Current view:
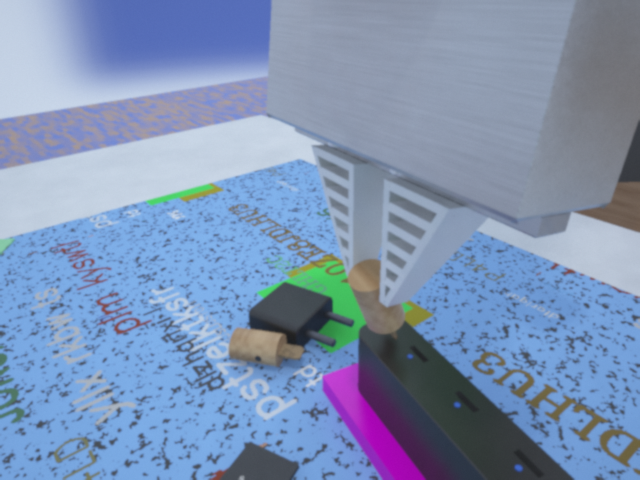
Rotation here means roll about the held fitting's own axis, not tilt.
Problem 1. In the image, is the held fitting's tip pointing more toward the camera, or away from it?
Away
